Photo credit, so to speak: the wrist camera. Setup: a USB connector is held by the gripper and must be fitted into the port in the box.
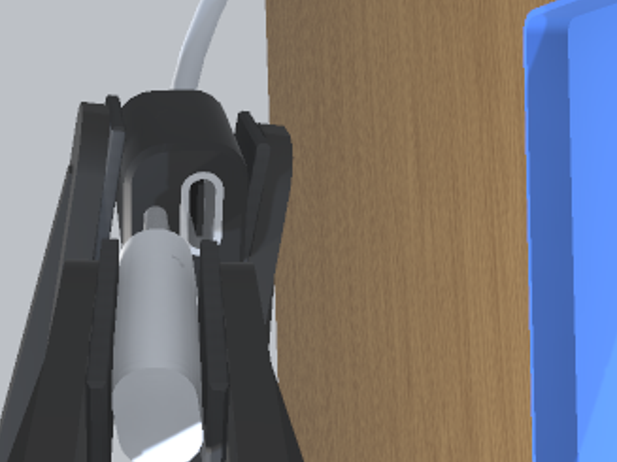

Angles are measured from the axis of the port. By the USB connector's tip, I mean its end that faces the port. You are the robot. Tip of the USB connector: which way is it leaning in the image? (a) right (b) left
a
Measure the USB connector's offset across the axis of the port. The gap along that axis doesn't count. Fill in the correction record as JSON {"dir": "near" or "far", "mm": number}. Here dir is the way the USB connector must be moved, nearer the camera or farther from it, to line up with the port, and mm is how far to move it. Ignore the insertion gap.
{"dir": "near", "mm": 1}
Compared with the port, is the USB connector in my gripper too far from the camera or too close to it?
It's too far from the camera.
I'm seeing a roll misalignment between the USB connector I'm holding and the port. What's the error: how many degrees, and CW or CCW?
8° CCW
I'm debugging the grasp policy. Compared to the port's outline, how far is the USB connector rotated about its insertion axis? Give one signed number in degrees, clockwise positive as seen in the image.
-8°
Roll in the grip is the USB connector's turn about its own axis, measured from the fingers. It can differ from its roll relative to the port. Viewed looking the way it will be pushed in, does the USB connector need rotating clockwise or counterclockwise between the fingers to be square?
clockwise
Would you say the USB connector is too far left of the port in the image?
Yes
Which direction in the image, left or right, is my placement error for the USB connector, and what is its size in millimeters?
Left, 5 mm
